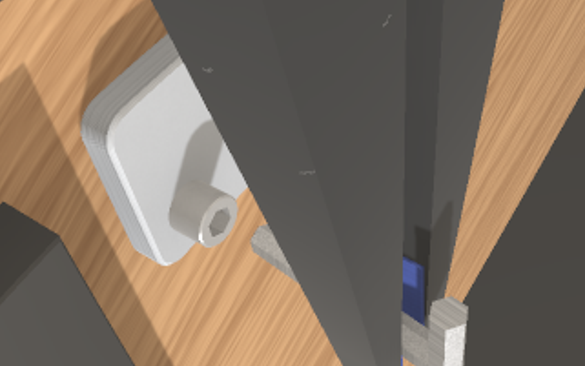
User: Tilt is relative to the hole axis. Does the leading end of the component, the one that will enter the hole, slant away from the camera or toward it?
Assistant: away

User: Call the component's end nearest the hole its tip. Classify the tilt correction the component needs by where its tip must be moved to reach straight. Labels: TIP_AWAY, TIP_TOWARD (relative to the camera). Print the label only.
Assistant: TIP_TOWARD

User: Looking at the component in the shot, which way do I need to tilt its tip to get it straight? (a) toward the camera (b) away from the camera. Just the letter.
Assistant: a

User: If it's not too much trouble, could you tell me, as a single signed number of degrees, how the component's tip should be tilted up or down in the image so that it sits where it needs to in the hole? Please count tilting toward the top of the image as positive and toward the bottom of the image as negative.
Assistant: -6°

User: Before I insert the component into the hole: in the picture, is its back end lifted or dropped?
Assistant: Dropped

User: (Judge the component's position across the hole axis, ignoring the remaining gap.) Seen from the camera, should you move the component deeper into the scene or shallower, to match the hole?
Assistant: Deeper

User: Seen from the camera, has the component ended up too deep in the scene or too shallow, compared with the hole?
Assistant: Too shallow

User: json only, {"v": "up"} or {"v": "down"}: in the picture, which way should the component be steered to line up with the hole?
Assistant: {"v": "down"}
